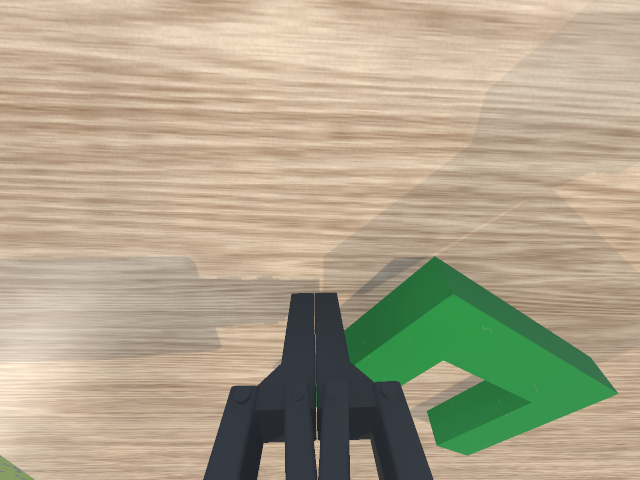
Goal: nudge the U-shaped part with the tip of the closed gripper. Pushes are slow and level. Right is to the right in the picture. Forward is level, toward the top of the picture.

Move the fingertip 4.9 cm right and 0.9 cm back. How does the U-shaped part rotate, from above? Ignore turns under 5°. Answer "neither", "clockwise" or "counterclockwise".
clockwise

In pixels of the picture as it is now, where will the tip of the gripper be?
(433, 323)

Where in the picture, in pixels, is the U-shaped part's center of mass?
(468, 371)

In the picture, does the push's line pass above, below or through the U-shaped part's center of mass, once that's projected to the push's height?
Above it

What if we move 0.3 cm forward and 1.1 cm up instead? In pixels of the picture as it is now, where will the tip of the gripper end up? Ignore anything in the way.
(314, 329)

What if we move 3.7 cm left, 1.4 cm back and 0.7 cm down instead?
(228, 322)

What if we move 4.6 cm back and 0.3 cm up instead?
(315, 379)

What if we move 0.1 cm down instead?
(314, 310)

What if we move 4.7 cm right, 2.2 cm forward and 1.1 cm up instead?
(456, 291)
